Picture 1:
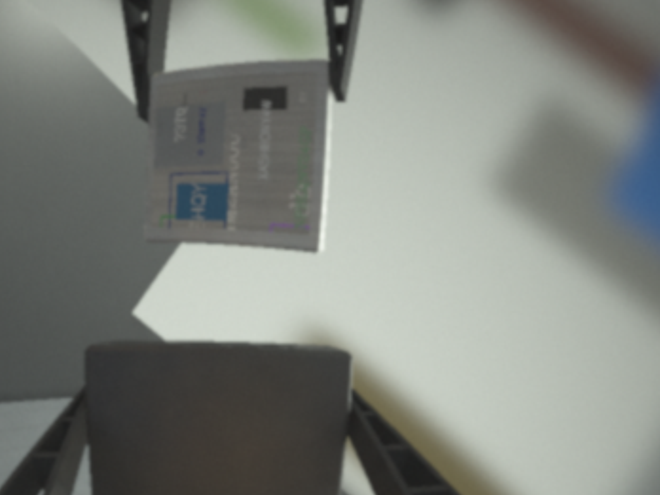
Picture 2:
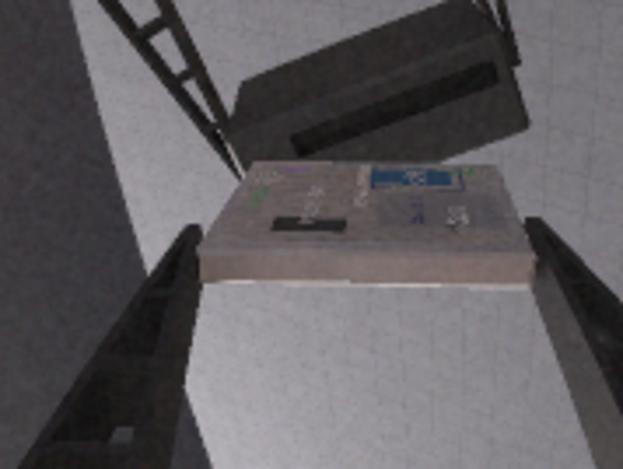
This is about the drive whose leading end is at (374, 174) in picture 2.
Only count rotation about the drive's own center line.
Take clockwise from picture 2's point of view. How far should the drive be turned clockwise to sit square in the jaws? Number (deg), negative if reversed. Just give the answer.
0
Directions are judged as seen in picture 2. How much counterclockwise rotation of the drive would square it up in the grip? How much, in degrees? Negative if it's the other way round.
0
